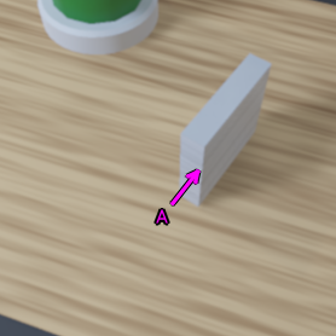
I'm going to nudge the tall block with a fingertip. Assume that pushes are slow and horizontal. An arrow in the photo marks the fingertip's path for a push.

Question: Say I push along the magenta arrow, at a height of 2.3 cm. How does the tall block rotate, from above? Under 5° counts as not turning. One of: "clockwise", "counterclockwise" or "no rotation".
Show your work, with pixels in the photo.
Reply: The push goes from (172, 203) to (197, 171).
In the photo, it goes mostly up.
The center of mass is at (223, 132). Projected to the push's height, it's at (222, 141).
The push's line passes through the center of mass.
Pushing up, through the center of mass, slides it with almost no turn.
Answer: no rotation
